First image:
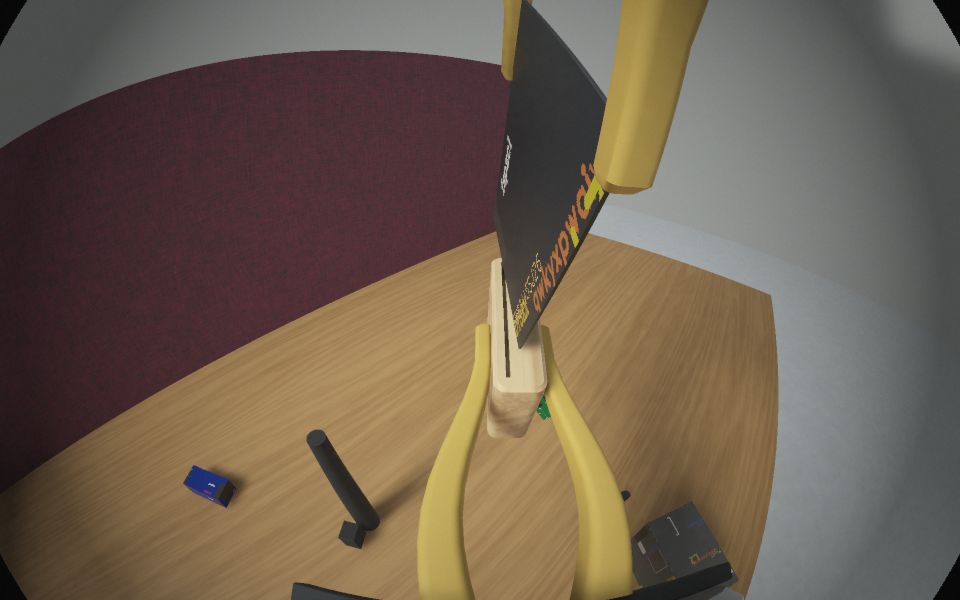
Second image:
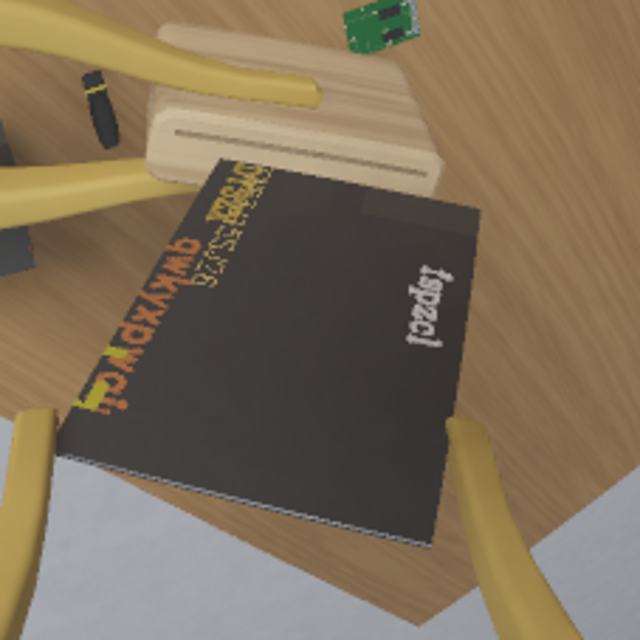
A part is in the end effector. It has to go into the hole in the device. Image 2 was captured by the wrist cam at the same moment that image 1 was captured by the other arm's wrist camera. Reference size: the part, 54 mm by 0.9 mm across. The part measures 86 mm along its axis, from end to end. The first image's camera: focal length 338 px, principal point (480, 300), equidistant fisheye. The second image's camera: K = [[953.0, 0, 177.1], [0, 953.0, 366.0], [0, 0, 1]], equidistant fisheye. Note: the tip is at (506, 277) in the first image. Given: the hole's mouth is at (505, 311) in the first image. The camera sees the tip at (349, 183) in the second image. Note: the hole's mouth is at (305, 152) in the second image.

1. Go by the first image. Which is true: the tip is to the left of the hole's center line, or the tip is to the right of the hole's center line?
Left

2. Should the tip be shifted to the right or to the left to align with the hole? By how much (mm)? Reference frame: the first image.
1.1 mm right

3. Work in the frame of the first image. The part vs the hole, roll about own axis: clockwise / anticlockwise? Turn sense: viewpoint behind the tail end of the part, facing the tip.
Anticlockwise

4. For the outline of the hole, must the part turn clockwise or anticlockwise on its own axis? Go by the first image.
Clockwise

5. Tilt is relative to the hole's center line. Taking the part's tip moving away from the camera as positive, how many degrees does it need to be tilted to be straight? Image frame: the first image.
-18°

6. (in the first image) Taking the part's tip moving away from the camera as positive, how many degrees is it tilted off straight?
18°

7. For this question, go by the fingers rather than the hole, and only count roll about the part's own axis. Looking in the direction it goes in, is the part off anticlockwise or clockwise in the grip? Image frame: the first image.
anticlockwise

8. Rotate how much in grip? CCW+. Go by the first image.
-2°

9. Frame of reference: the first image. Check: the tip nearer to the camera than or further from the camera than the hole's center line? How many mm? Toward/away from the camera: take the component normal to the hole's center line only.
8.0 mm further

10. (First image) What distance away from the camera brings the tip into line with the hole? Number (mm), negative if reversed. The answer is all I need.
-8.0

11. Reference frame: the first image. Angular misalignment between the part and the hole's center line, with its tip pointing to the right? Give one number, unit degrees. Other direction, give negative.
-4

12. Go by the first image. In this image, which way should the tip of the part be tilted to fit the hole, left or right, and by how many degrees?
Right, 4 degrees
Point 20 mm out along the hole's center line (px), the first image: (510, 271)
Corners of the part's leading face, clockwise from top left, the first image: (493, 220), (496, 220), (520, 345), (517, 345)
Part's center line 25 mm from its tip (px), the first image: (515, 238)
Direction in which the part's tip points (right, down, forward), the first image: [-0.05, 0.40, 0.92]
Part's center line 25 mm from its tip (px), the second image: (325, 250)
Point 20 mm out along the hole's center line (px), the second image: (316, 206)
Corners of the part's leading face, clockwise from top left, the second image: (226, 158), (474, 207), (473, 210), (226, 162)
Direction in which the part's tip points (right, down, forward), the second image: [0.31, -0.63, 0.71]
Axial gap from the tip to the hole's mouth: 9.6 mm
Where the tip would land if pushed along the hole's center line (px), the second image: (342, 158)
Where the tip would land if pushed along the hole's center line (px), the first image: (504, 295)

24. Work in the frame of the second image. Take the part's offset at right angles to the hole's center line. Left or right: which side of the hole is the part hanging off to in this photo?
right

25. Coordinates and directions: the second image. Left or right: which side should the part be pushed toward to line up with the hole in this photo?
left
